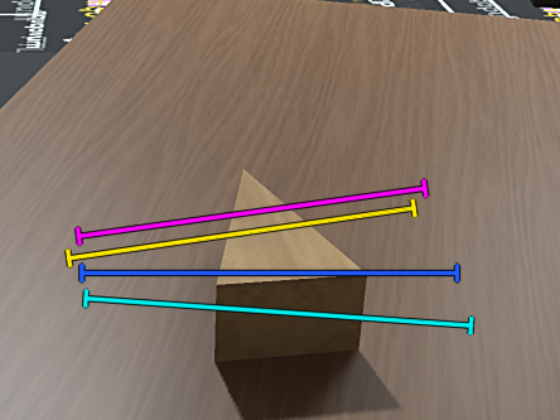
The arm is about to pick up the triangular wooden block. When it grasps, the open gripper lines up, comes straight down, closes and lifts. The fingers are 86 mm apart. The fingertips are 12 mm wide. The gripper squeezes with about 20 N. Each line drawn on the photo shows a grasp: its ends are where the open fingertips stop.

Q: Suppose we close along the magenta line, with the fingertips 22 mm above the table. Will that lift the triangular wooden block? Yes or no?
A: No
